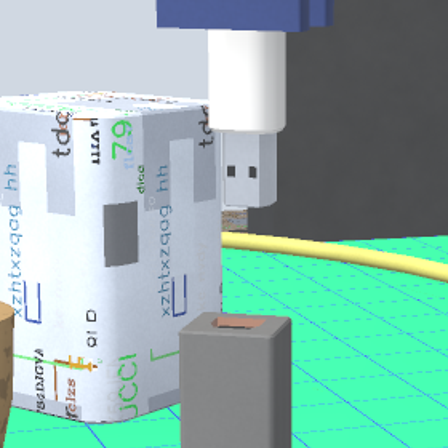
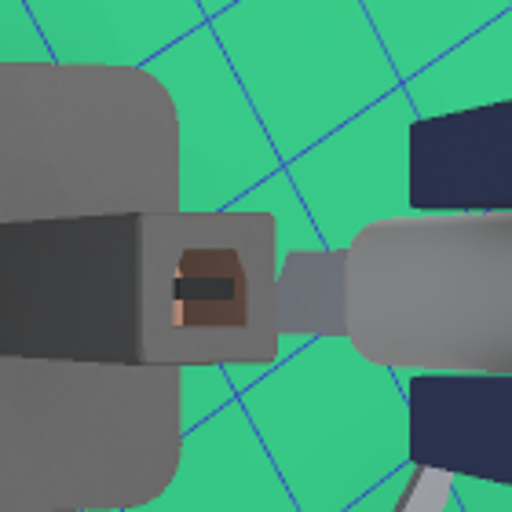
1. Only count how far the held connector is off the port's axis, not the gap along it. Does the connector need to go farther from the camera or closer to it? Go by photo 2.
Farther from the camera, by 1.9 mm.
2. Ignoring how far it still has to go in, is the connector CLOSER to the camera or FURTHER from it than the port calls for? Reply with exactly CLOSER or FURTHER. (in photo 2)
CLOSER
